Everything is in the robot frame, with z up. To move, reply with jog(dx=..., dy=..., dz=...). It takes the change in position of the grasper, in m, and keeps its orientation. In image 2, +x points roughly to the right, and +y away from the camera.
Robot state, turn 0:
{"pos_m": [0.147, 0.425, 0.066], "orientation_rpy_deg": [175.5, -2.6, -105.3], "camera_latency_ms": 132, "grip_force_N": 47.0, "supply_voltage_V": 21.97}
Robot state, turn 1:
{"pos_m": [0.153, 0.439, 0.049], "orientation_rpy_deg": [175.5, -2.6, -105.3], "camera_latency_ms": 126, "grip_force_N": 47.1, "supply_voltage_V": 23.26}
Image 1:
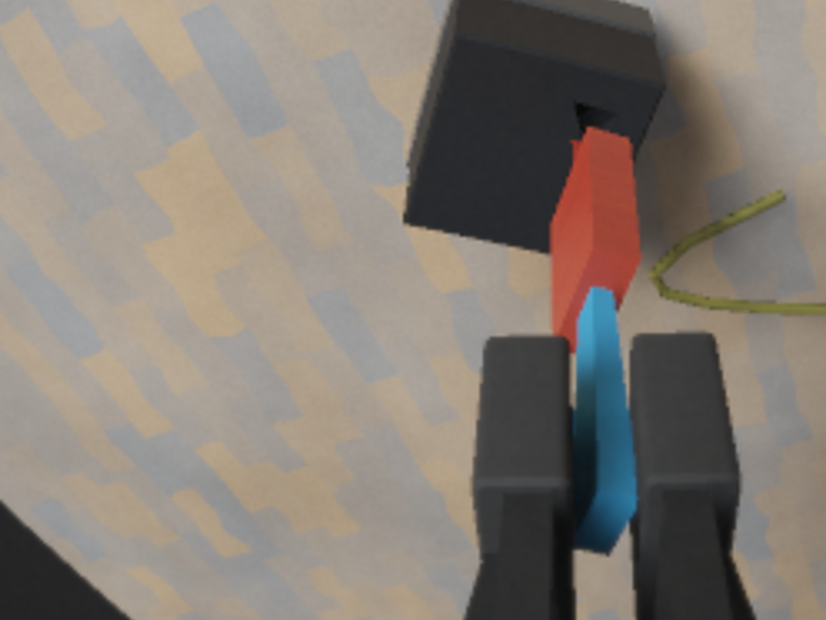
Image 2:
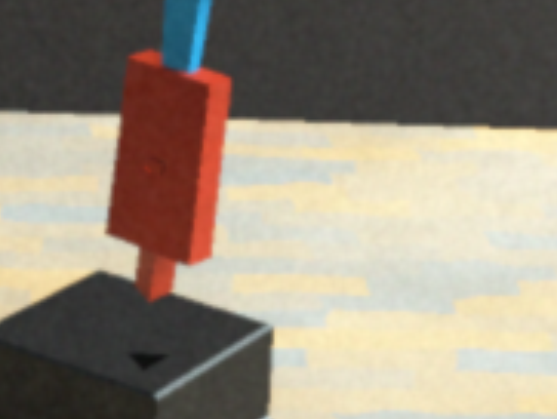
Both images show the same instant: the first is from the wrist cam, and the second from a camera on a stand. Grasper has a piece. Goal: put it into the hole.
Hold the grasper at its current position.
jog(dx=0.000, dy=0.000, dz=0.000)

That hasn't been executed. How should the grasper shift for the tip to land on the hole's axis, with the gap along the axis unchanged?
jog(dx=-0.001, dy=-0.001, dz=0.000)

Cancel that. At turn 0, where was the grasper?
[0.147, 0.425, 0.066]

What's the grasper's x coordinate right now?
0.153
